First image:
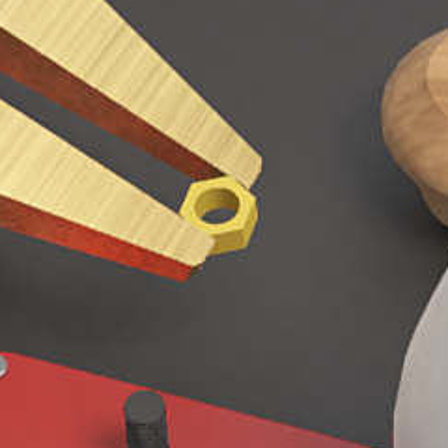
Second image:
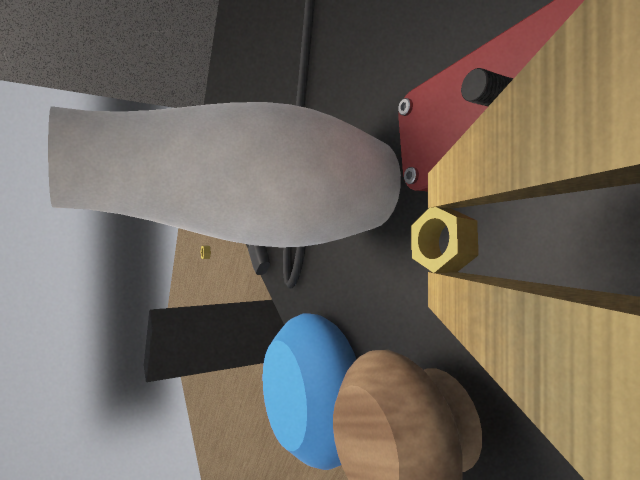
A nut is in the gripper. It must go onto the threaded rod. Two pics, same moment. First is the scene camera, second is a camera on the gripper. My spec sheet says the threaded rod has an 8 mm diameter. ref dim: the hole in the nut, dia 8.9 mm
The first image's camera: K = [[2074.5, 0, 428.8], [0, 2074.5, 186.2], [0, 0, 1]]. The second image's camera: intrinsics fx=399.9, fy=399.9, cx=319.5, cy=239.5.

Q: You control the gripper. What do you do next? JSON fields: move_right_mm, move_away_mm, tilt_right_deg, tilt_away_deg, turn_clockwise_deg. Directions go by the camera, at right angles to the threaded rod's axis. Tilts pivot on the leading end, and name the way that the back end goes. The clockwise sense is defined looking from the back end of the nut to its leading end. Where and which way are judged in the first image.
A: {"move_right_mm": -17.0, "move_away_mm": -33.9, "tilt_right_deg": 4, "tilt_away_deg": 4, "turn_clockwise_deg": 0}
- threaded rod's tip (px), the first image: (144, 405)
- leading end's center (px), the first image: (220, 226)
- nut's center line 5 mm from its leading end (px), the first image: (218, 211)
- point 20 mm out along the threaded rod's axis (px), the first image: (137, 342)
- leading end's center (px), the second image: (454, 241)
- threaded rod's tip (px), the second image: (473, 84)
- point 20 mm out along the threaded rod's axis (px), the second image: (411, 66)
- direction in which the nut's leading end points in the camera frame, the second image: [0.85, 0.09, 0.52]
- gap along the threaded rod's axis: 9.5 mm
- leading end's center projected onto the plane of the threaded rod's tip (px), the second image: (482, 241)
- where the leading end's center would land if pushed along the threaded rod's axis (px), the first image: (222, 256)
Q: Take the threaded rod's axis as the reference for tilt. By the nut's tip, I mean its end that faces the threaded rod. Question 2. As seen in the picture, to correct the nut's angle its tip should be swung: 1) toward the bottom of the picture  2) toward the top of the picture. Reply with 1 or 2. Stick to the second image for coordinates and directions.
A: 2
